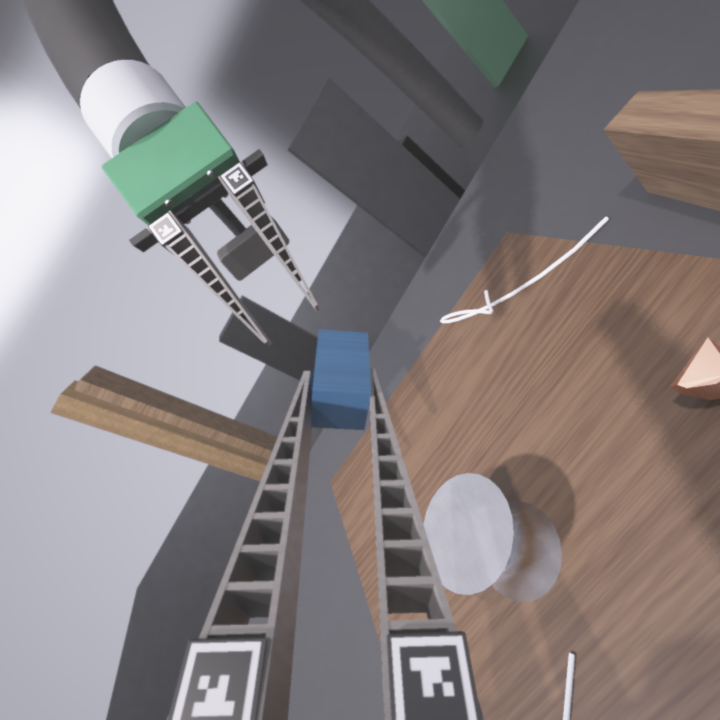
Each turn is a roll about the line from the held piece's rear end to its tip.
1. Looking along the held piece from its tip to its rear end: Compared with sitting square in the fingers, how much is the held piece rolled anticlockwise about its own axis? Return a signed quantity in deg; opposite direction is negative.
8
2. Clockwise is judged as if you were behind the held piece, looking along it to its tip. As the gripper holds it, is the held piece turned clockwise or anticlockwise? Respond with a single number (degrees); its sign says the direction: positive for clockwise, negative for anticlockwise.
8
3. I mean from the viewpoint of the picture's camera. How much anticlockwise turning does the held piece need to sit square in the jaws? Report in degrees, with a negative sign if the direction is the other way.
8
